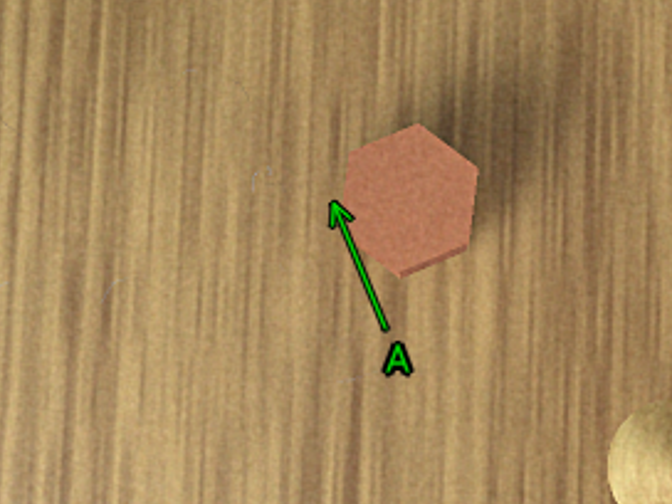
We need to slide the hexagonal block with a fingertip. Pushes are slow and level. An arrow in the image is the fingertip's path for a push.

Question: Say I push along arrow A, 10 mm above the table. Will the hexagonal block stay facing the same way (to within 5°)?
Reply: No.
